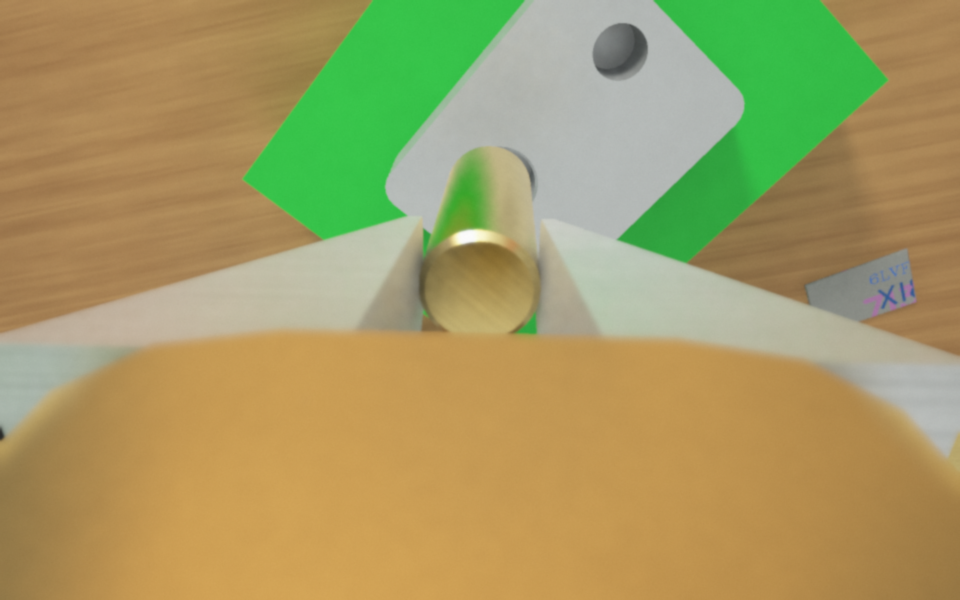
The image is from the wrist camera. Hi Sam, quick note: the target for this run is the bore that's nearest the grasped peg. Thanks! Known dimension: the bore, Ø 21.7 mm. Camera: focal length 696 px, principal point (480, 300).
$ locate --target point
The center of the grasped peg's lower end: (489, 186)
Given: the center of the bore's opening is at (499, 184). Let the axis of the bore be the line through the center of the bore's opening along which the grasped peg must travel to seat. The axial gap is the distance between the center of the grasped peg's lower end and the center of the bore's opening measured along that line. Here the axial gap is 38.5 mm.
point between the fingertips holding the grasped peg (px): (480, 262)
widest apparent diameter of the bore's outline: 72 px
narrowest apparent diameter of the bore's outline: 69 px
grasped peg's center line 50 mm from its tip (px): (481, 262)
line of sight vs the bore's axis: 18°
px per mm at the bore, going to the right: 3.3
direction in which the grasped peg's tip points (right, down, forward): [0.04, -0.42, 0.91]
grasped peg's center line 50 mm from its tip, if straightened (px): (489, 274)
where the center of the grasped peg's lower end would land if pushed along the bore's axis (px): (488, 144)
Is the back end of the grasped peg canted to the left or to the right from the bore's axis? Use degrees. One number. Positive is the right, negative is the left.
-1
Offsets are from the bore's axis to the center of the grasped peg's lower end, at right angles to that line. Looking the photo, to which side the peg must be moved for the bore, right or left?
Right
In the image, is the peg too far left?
Yes
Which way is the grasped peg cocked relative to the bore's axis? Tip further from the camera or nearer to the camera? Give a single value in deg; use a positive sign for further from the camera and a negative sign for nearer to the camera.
3
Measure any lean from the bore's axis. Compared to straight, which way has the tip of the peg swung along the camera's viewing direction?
Away from the camera
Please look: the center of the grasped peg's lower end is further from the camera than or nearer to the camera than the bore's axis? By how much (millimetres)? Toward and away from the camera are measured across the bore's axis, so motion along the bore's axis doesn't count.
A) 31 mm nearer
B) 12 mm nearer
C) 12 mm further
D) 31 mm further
B
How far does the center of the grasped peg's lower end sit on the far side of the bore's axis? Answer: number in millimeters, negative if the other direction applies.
-12
